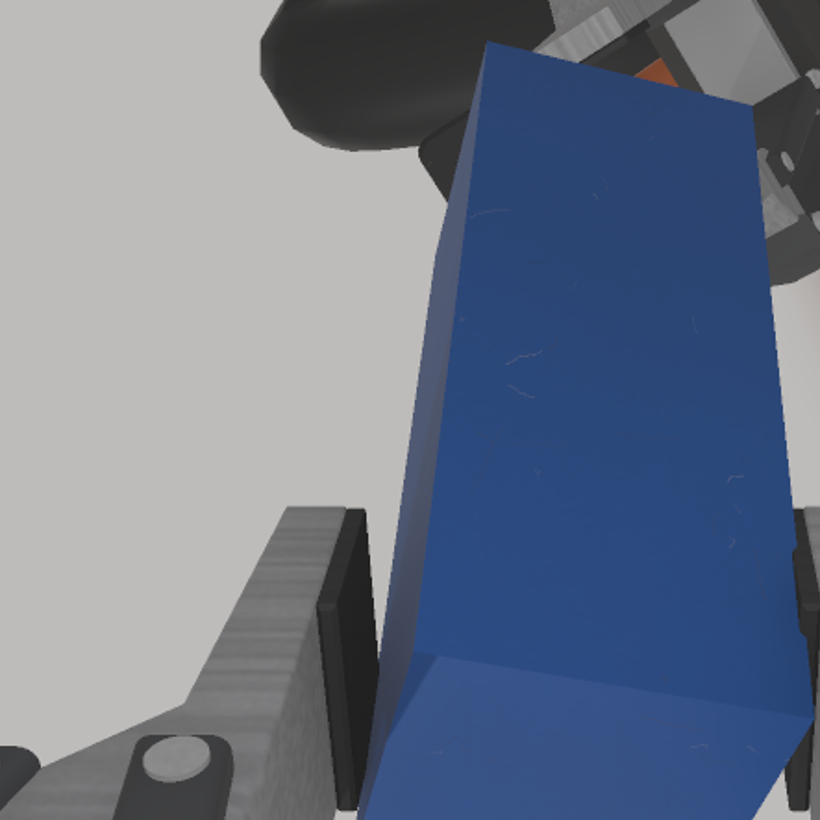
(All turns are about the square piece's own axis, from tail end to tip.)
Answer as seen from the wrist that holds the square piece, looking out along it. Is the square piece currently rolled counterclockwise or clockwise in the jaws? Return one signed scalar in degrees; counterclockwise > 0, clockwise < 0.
-16
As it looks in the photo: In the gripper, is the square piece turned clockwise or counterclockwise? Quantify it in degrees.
16° clockwise
